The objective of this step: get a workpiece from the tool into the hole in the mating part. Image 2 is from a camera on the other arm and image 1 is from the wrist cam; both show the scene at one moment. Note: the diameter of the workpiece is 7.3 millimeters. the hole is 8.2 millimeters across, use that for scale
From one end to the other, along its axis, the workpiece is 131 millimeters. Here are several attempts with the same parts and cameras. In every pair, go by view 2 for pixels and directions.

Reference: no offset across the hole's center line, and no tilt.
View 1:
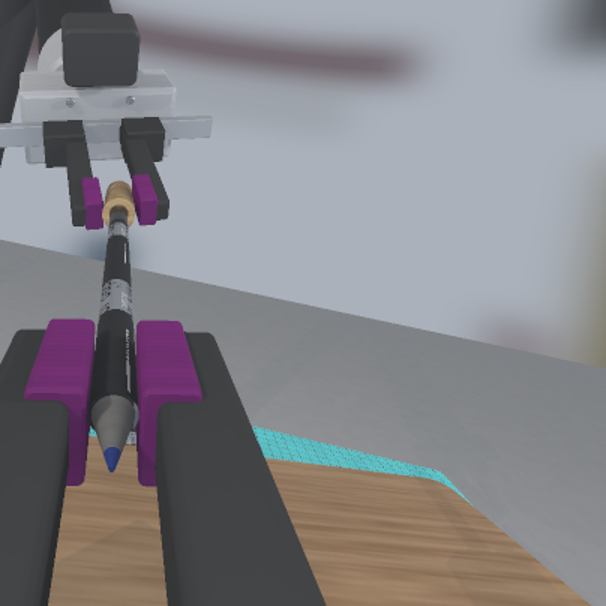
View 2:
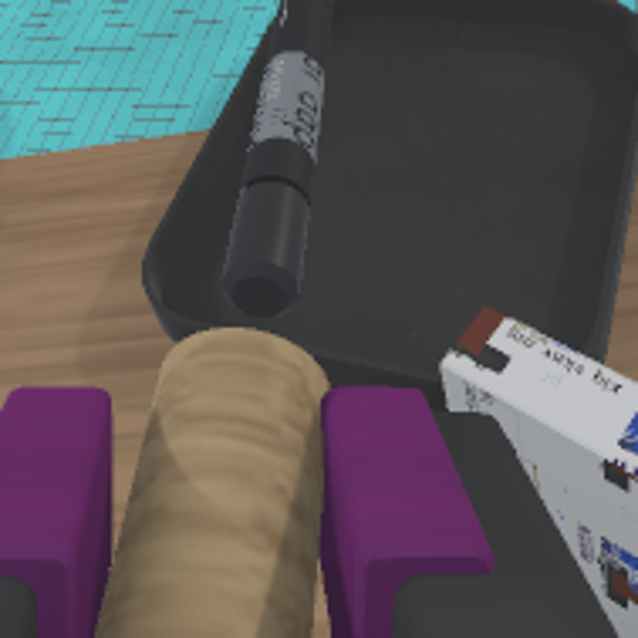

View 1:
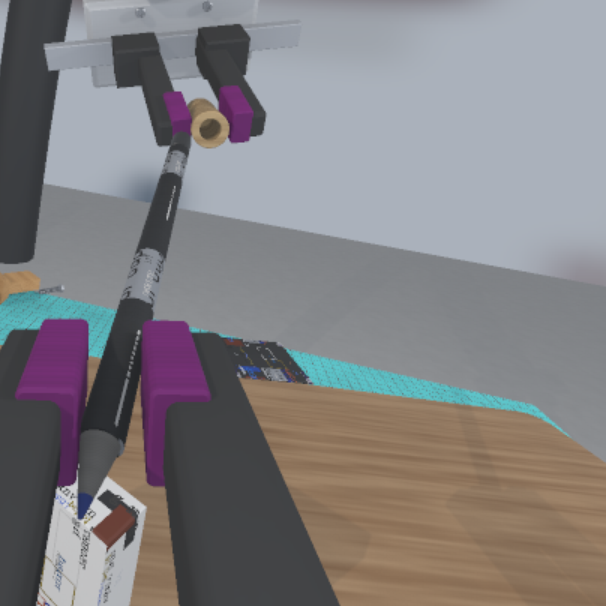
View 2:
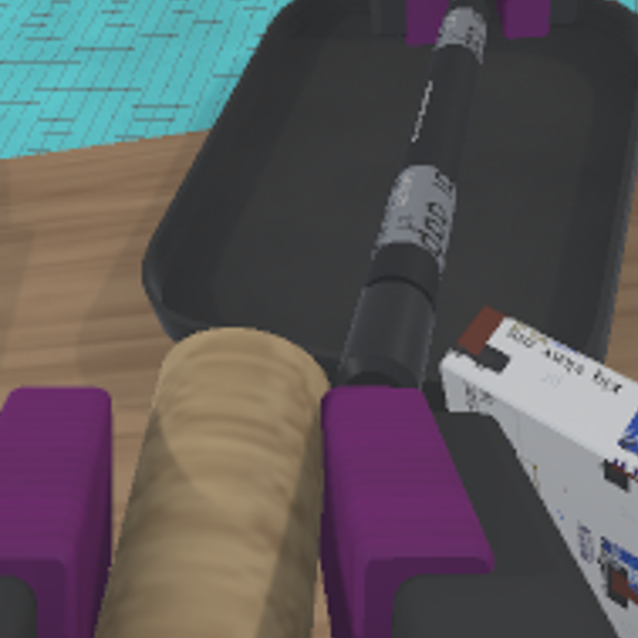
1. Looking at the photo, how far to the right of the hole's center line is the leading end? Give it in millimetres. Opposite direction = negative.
11.0
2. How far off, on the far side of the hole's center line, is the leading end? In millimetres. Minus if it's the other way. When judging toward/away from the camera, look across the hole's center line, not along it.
2.3
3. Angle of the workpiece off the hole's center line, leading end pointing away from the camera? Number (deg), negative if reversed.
-10
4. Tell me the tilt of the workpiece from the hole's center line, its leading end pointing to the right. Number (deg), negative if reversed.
-9
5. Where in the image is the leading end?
(375, 396)
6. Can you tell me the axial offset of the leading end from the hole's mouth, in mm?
2.3 mm

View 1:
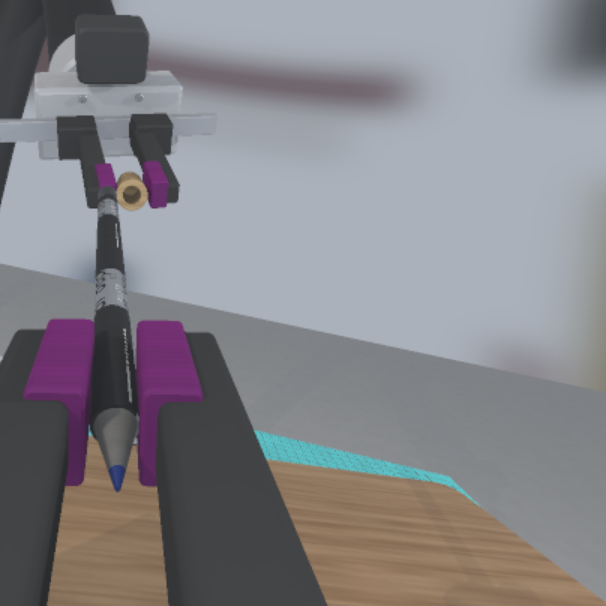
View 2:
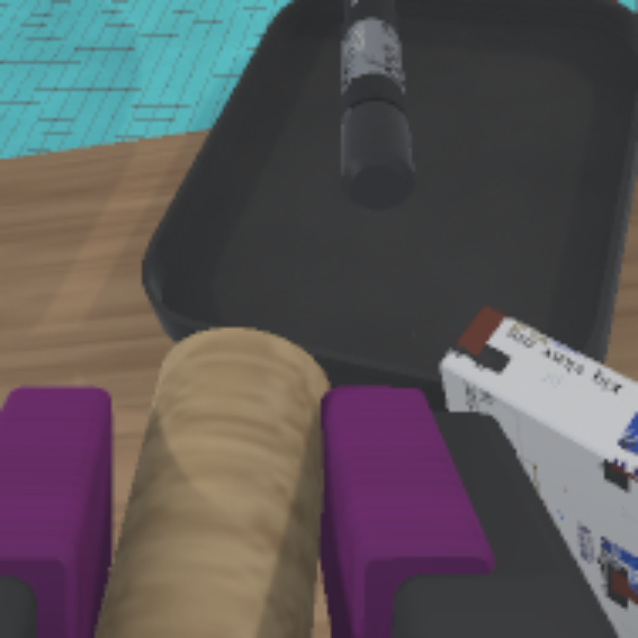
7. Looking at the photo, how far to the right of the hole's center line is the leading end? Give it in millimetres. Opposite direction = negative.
10.1
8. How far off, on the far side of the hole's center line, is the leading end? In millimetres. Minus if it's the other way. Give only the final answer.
-3.9
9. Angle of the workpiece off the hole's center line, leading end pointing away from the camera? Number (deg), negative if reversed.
-9
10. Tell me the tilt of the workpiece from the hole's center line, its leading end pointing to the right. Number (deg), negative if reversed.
2
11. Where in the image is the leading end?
(377, 188)
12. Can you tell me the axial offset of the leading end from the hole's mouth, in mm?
22.4 mm

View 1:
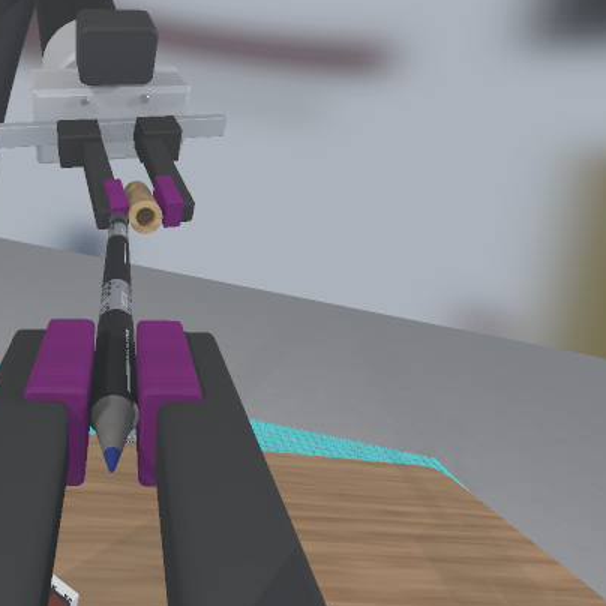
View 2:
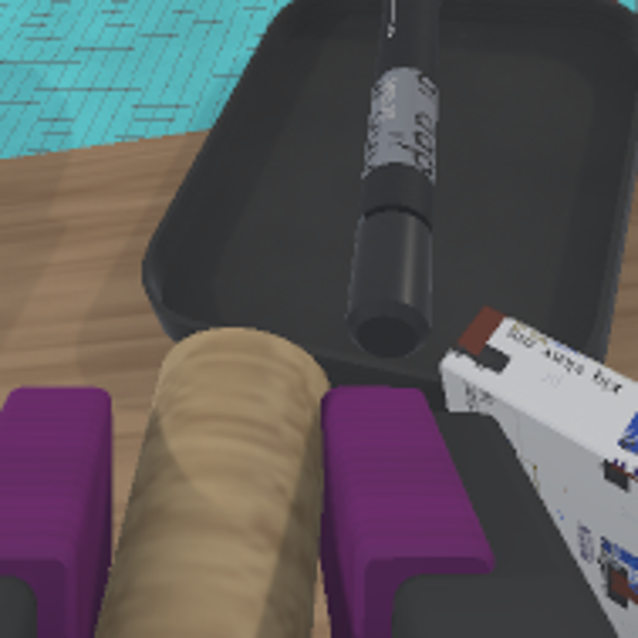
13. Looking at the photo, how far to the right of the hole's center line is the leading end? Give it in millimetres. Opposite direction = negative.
11.5
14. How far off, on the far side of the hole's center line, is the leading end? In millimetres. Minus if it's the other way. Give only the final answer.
-1.1
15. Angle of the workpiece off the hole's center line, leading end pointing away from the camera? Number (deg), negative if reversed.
1
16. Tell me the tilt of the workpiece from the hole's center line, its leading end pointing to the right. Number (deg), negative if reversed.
-2
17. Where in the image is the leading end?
(386, 337)
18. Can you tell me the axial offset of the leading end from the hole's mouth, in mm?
5.8 mm

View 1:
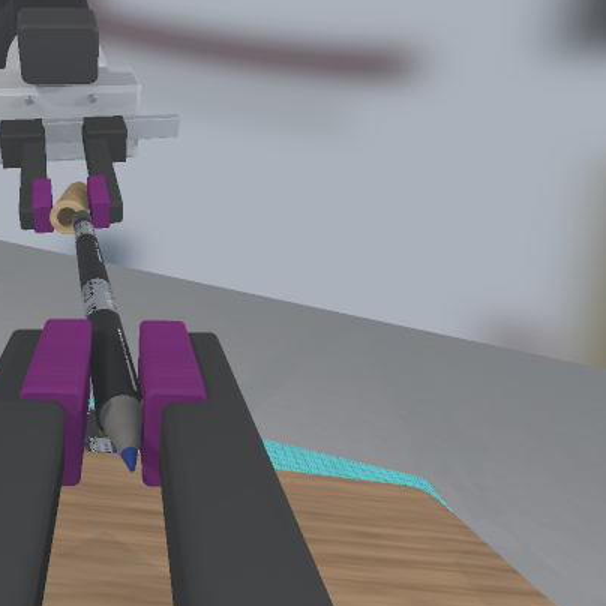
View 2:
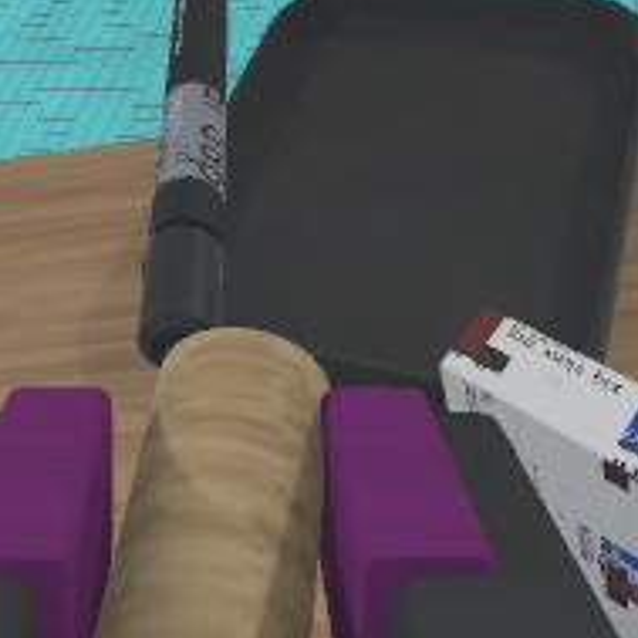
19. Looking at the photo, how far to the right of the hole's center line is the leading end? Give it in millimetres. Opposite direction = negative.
-6.0
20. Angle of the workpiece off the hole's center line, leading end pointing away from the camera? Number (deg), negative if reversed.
-2
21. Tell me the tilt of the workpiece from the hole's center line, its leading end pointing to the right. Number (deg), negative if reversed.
7
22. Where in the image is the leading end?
(178, 352)
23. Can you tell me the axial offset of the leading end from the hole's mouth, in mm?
2.5 mm
